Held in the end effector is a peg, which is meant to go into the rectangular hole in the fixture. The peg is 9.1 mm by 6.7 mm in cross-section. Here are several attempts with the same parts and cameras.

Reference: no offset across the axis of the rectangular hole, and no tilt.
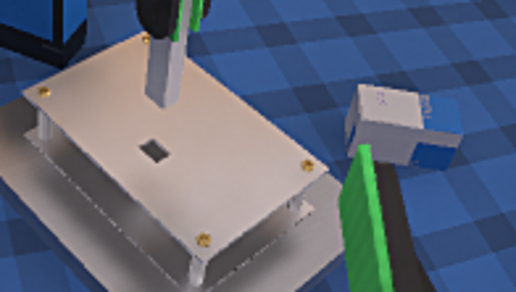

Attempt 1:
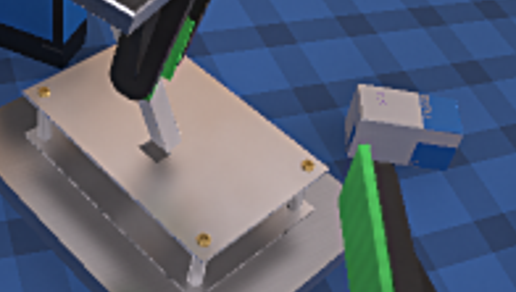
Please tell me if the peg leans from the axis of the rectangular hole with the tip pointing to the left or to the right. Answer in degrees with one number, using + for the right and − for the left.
19
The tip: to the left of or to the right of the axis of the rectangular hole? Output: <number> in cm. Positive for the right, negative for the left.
0.3
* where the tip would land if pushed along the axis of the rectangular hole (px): [164, 152]

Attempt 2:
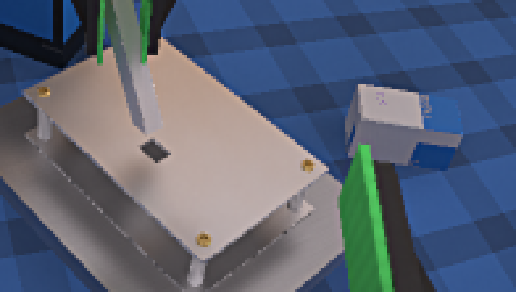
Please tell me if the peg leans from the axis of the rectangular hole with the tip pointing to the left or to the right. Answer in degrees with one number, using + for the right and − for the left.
17
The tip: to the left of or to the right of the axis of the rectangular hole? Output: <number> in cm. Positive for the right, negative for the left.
-0.3
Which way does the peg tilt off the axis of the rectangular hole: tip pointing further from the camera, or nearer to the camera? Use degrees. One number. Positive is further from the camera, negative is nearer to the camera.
-8
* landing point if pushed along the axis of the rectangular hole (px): [145, 151]

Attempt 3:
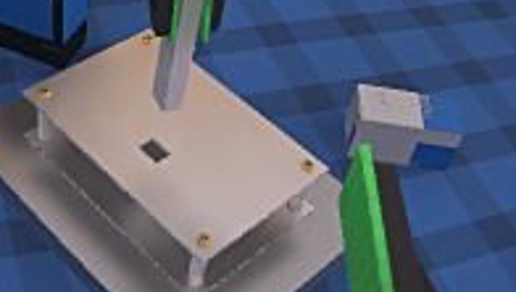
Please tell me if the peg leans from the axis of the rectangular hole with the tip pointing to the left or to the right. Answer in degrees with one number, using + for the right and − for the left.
-2
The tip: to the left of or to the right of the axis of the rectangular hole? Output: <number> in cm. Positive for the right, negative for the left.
0.2
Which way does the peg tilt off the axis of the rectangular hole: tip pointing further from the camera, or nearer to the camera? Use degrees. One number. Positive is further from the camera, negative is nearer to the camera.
0
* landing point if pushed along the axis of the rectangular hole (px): [159, 154]

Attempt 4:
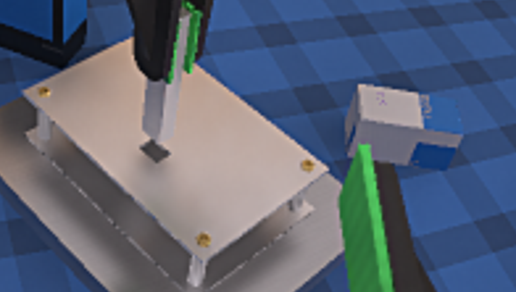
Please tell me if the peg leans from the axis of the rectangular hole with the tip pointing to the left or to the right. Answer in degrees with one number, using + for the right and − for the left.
0
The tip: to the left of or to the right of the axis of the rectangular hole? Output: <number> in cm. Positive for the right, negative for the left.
0.0
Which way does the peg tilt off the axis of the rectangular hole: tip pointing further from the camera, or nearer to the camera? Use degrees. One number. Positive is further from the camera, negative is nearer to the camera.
0
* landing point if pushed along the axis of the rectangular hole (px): [155, 146]

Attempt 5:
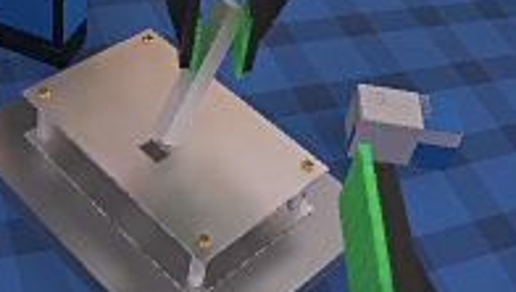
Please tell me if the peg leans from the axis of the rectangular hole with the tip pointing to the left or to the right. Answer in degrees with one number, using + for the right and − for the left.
-18
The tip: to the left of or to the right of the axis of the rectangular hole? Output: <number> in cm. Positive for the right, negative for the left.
0.3
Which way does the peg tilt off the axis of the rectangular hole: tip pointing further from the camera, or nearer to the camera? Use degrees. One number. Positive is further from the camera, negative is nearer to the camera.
-22
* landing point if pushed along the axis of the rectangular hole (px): [163, 145]

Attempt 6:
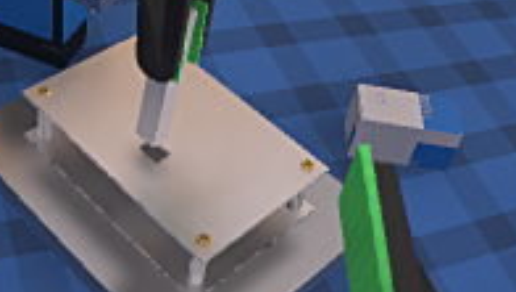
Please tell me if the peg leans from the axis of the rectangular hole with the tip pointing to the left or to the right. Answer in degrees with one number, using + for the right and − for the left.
-4
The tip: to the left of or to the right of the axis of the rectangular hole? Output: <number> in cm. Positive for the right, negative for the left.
-0.2
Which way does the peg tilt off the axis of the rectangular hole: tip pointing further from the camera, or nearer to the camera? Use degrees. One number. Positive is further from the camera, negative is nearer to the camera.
-6
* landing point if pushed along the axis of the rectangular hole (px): [150, 147]

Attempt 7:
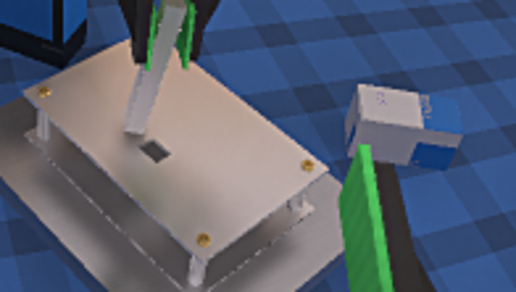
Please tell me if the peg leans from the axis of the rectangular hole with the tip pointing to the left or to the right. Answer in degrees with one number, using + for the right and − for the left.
-10
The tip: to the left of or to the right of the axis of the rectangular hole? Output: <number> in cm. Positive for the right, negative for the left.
-0.8
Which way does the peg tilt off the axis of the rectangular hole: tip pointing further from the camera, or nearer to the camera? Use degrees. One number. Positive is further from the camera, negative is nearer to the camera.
-6
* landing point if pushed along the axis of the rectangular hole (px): [132, 129]
